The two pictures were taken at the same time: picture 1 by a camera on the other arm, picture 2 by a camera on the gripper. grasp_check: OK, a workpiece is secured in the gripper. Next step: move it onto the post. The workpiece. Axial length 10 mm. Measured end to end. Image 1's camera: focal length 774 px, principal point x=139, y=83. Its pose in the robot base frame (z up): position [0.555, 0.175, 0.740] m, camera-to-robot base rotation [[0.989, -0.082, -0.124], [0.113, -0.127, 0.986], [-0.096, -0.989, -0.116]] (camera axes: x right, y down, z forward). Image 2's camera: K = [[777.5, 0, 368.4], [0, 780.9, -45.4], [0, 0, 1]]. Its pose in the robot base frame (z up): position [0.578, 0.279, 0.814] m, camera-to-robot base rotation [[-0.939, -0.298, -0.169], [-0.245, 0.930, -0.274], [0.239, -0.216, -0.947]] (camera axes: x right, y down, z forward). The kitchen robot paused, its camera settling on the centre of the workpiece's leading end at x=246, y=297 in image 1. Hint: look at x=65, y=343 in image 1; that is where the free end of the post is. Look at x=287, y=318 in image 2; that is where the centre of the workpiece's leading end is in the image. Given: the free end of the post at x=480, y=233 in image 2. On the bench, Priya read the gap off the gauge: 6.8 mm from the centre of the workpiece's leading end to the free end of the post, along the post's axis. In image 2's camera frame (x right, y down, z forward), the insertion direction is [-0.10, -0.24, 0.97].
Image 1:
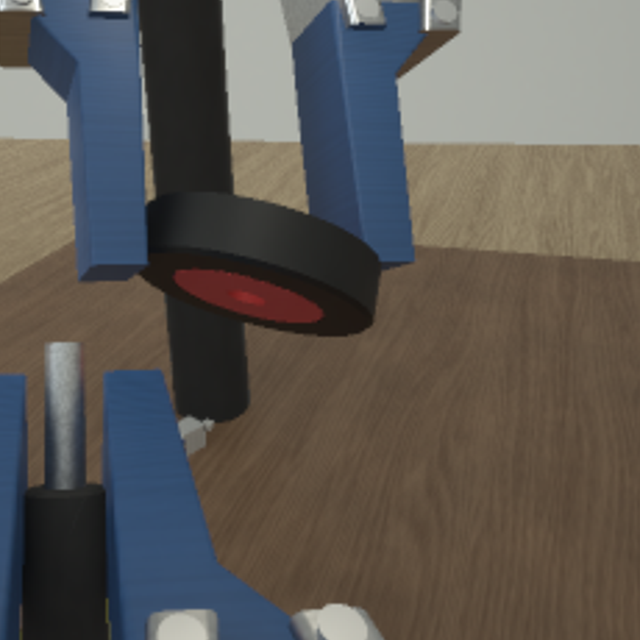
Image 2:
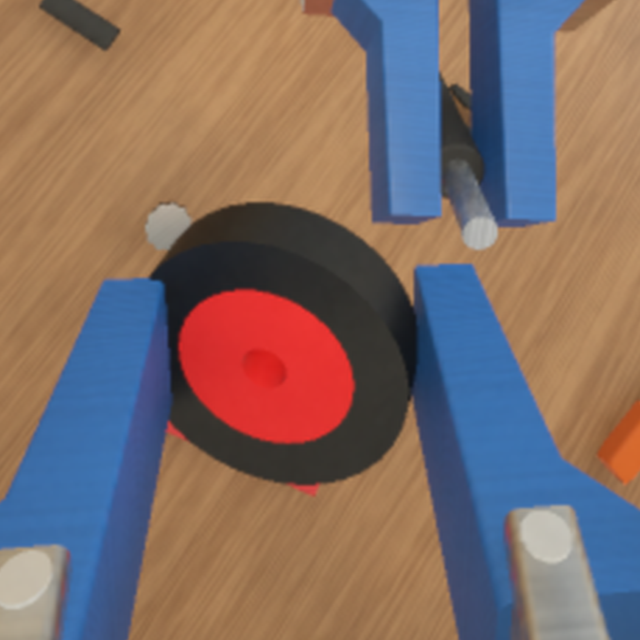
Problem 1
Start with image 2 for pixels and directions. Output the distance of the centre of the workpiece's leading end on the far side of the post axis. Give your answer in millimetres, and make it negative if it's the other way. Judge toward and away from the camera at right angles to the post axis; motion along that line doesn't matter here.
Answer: 2.5
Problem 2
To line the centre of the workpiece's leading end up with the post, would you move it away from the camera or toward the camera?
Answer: toward
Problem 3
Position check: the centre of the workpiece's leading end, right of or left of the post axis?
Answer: left
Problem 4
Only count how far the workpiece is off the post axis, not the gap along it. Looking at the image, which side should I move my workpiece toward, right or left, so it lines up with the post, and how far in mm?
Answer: Right, 32.0 mm
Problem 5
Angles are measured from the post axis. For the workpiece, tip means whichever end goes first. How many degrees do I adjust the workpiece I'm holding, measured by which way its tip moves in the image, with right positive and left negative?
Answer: -19.1°
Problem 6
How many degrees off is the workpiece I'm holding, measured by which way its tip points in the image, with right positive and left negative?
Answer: 19.1°
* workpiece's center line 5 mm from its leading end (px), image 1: x=252, y=268
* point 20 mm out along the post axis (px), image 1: x=65, y=208
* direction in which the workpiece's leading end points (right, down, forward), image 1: [-0.28, 0.85, -0.44]
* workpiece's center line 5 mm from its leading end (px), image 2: x=275, y=343
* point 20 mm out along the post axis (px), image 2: x=515, y=319
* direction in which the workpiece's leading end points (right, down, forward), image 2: [0.23, -0.28, 0.93]
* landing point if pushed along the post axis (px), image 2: x=287, y=288
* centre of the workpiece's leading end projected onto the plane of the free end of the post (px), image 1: x=249, y=340
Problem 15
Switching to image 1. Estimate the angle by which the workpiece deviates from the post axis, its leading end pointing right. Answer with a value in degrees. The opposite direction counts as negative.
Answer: -17.7
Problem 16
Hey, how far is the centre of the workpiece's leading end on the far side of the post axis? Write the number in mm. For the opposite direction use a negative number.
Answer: 14.5
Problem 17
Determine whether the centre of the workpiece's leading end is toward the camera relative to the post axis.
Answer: no
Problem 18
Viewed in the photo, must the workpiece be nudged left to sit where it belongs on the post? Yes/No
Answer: Yes
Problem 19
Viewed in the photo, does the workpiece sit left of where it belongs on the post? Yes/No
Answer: No
